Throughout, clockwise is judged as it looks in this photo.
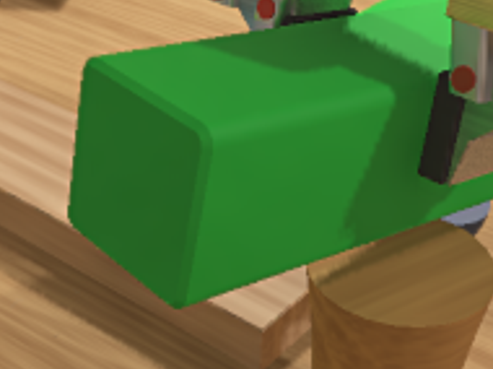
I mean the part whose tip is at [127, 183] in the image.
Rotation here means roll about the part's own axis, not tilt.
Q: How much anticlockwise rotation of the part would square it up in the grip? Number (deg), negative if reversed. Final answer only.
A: +4
